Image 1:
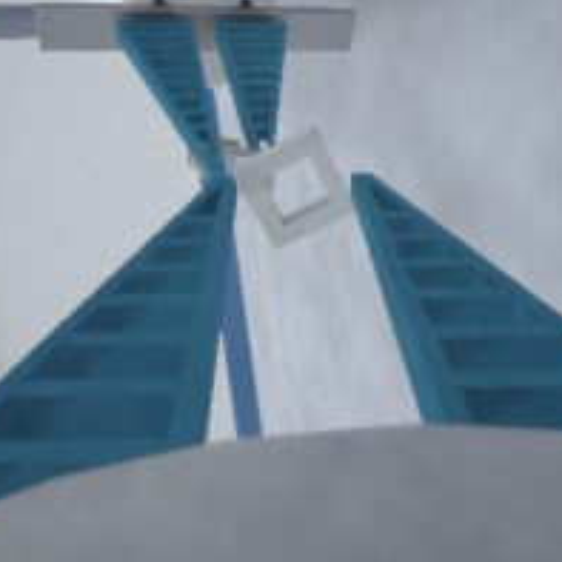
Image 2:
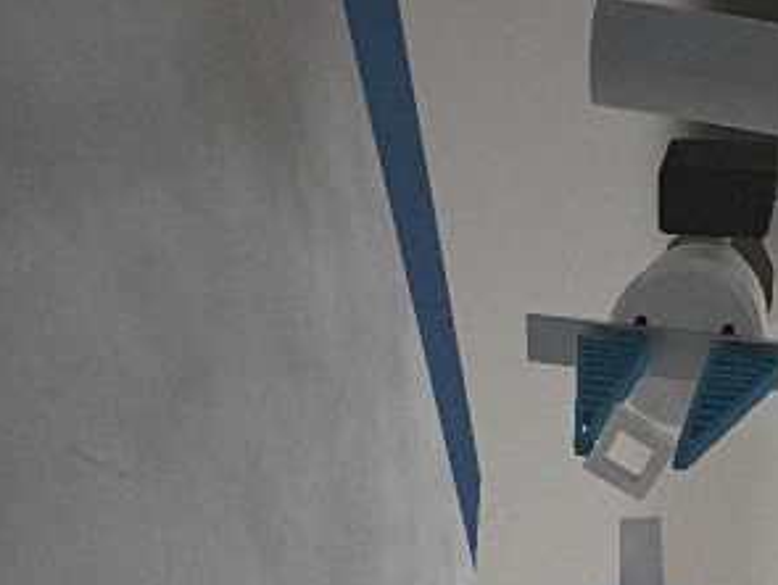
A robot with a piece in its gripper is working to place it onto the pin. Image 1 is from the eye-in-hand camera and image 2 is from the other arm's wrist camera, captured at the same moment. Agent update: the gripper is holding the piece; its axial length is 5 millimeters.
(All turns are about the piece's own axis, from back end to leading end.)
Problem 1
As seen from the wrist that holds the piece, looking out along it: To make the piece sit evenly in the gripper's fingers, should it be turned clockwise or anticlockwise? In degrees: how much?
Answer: 26 degrees clockwise
